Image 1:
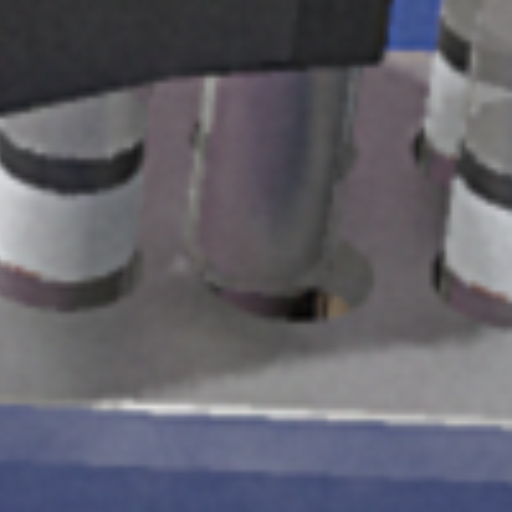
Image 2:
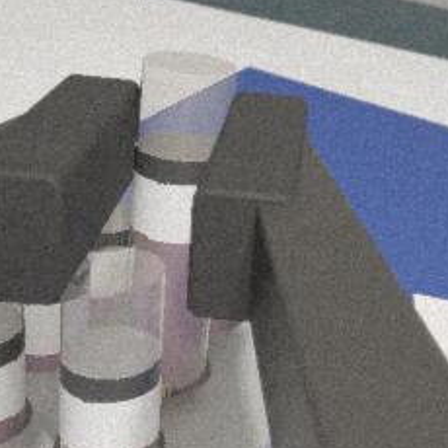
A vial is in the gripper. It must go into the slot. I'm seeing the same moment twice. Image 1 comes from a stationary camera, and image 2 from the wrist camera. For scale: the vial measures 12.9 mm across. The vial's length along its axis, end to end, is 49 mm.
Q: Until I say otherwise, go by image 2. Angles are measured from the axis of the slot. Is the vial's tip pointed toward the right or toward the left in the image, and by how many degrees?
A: Toward the left, 2°

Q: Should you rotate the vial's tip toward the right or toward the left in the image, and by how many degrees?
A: Toward the right, 2°

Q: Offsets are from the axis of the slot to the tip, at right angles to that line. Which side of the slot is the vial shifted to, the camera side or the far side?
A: The camera side, 3 mm.
